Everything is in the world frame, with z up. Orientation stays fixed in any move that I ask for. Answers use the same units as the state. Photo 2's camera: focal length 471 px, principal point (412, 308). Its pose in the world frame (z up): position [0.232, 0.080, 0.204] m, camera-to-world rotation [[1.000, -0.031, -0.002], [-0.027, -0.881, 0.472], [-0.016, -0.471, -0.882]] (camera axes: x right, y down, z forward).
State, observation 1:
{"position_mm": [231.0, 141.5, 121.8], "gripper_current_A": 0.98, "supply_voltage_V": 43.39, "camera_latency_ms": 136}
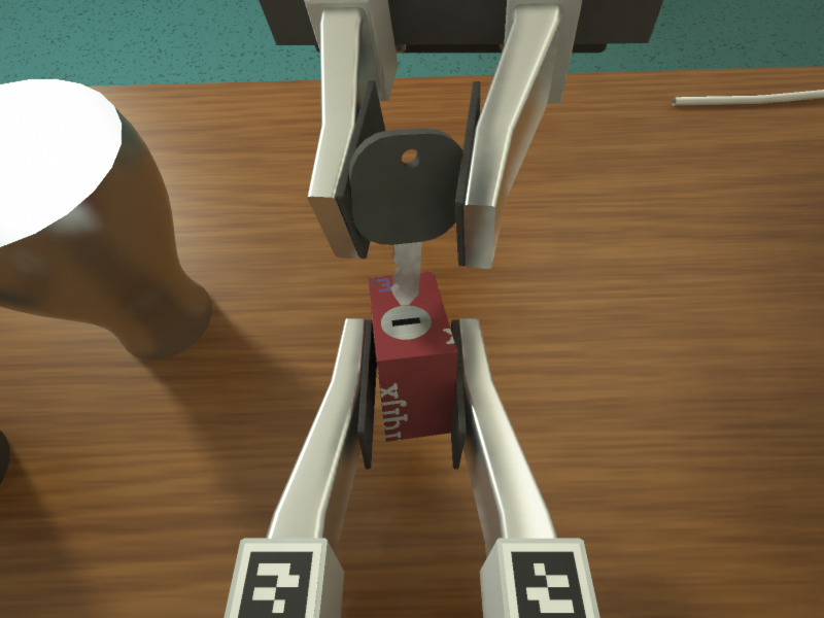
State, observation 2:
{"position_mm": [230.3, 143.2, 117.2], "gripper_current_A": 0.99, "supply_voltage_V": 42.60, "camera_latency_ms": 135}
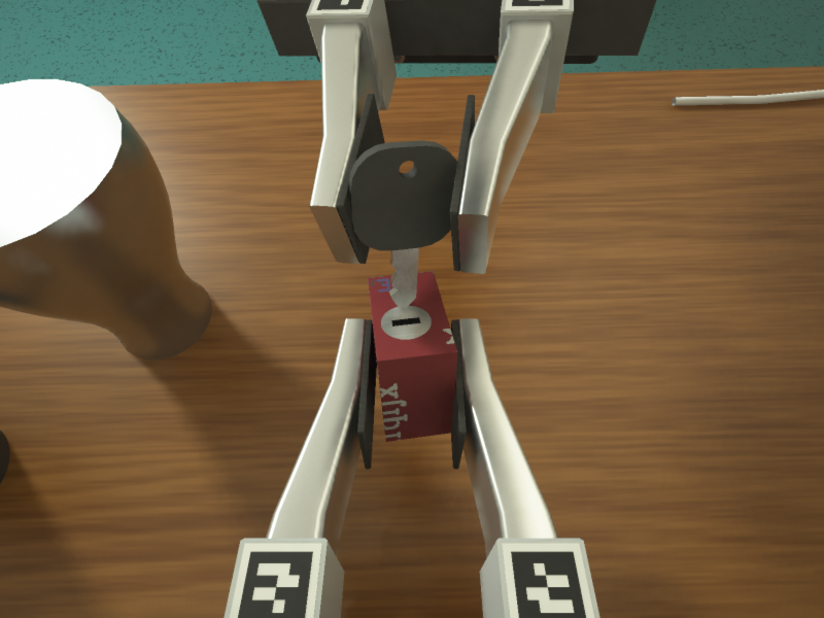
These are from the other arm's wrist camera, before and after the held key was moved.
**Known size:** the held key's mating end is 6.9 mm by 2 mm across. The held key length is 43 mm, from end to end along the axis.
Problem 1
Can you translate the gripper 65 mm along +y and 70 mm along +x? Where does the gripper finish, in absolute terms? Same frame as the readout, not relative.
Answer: [300.3, 208.2, 117.2]
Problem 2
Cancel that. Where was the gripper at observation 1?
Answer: [231.0, 141.5, 121.8]
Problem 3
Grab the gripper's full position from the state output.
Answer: [230.3, 143.2, 117.2]
